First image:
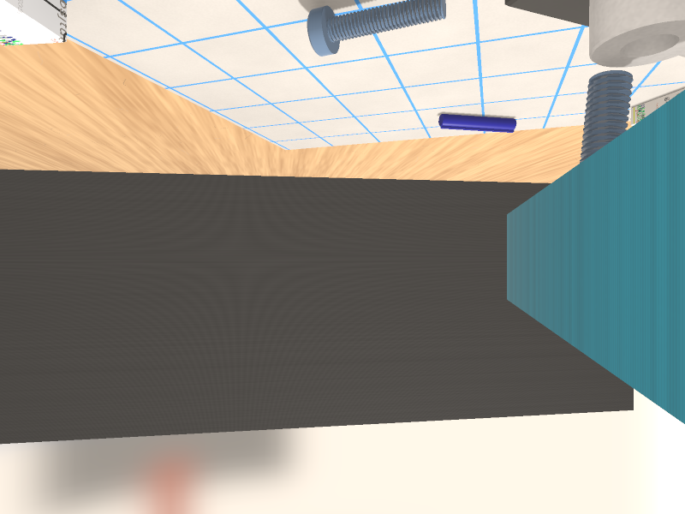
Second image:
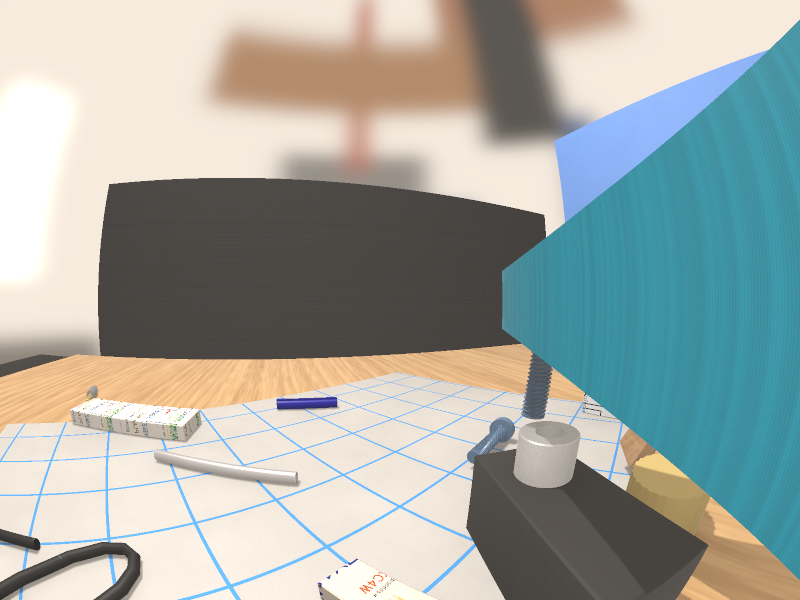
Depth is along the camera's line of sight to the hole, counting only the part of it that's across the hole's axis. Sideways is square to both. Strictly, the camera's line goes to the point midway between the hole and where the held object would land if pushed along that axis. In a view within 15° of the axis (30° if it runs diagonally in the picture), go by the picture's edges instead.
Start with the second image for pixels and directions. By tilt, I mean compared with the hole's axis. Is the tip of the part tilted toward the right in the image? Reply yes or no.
no

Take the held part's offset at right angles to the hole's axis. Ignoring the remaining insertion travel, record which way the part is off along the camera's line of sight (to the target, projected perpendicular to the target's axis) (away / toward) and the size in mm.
Away, 6 mm

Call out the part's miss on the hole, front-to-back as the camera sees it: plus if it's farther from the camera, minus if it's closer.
+6 mm

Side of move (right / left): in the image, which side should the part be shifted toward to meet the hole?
Right

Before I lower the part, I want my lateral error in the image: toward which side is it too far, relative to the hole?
The left.

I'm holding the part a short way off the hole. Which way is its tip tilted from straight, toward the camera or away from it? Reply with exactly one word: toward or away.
toward
